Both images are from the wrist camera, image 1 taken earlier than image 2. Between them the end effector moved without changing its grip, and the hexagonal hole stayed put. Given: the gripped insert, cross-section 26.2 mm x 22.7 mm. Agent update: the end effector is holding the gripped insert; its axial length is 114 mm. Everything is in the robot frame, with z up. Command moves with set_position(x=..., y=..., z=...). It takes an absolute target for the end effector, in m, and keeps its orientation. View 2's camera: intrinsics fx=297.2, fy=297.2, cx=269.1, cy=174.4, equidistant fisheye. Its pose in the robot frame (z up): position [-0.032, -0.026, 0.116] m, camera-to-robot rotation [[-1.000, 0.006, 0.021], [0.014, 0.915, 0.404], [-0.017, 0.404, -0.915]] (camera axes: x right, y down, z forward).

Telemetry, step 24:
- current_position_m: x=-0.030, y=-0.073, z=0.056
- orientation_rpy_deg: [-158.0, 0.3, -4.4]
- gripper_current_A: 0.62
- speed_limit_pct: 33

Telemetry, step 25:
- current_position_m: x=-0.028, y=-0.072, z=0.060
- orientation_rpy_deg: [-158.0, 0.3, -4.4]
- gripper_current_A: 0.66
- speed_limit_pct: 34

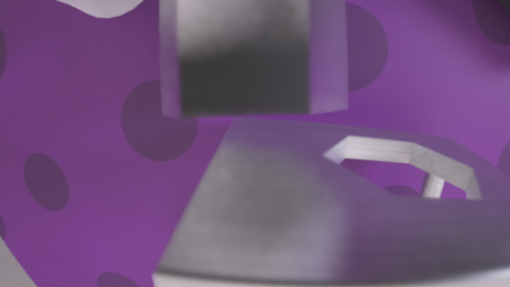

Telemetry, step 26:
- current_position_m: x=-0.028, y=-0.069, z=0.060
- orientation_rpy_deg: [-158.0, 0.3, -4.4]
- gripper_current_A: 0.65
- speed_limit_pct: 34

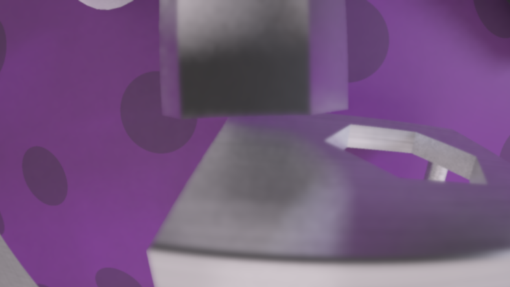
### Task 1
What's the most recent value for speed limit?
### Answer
34%
